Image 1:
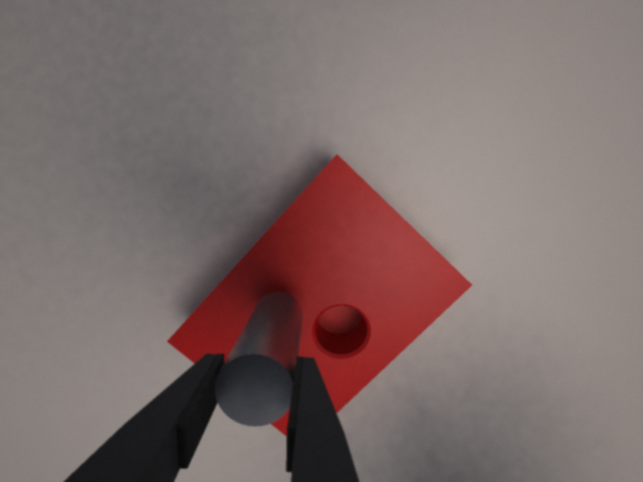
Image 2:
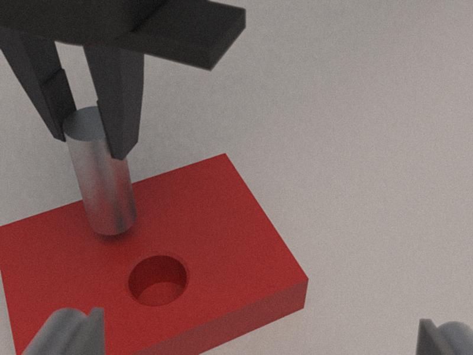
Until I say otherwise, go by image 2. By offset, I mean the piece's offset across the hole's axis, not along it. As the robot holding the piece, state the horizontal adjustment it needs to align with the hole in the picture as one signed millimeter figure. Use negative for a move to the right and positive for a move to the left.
-11 mm
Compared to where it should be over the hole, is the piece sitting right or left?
left
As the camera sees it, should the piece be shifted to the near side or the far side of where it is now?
the near side
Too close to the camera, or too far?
Too far.
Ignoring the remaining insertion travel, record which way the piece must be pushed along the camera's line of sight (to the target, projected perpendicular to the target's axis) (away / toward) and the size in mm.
Toward, 25 mm
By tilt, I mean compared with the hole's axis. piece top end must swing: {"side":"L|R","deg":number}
{"side":"L","deg":2}
